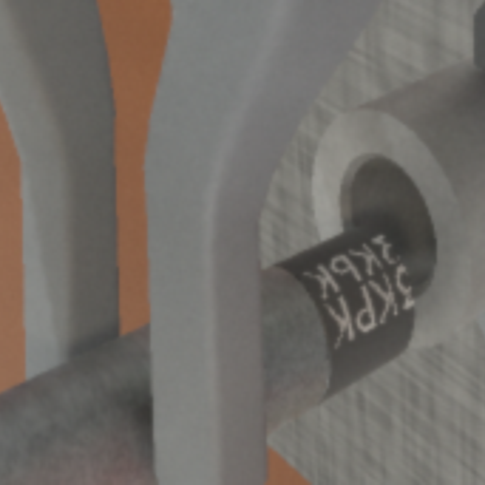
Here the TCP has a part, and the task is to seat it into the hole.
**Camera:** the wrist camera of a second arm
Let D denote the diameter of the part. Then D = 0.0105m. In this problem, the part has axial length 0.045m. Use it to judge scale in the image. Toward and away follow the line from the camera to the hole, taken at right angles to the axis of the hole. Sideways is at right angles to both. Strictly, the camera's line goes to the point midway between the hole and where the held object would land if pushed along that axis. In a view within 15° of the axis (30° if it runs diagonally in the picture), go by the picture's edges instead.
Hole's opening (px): x=386, y=225
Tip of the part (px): x=375, y=290
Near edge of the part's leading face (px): x=408, y=271
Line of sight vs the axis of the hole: 53 degrees
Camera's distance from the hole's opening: 11.1 cm
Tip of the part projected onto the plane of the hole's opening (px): x=390, y=280
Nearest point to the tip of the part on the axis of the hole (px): x=370, y=234
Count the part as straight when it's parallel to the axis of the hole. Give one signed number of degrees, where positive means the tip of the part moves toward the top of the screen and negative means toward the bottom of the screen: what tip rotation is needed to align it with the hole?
3
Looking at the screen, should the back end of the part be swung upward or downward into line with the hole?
downward
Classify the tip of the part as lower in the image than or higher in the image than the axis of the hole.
Lower
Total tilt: 3 degrees
